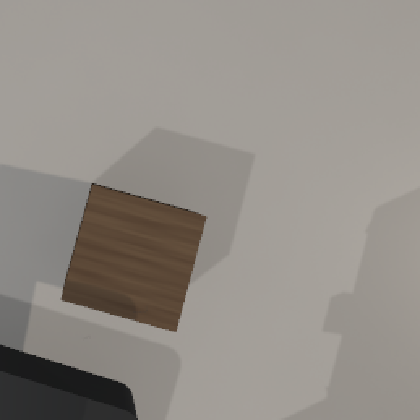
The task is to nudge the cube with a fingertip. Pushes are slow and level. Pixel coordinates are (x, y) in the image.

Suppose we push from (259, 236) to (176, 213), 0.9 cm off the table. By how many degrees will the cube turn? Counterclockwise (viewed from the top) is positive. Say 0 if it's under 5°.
11
